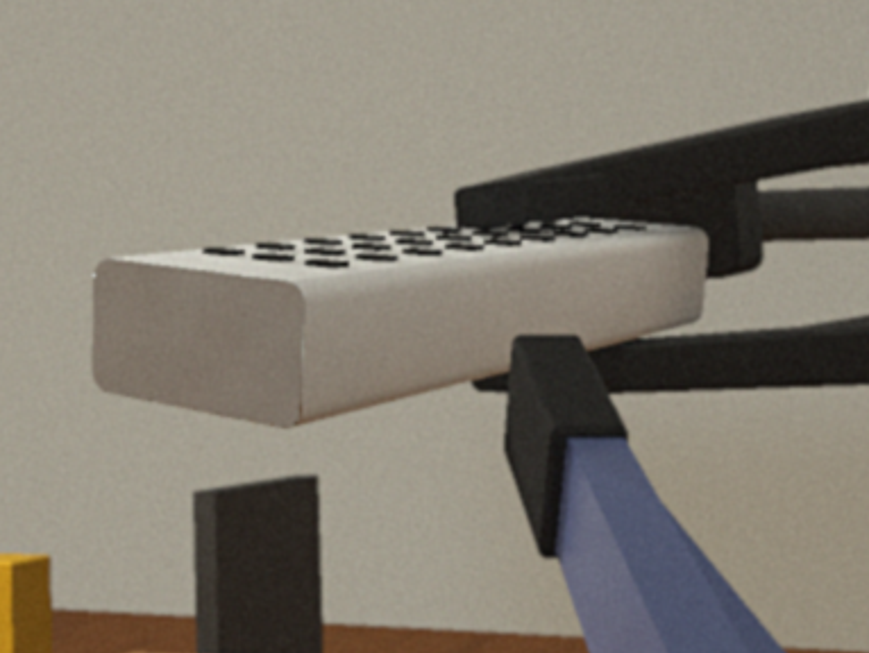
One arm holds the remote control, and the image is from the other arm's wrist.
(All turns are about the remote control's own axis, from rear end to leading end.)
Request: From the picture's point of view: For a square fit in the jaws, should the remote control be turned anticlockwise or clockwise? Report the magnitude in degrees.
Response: 10 deg anticlockwise
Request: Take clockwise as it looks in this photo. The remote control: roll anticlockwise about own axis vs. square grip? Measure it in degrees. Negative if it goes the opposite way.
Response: -10
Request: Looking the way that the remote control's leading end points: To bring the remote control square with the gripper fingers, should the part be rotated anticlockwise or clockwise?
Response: Clockwise
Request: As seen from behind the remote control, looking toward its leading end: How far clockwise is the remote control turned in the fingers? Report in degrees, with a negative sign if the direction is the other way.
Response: -10
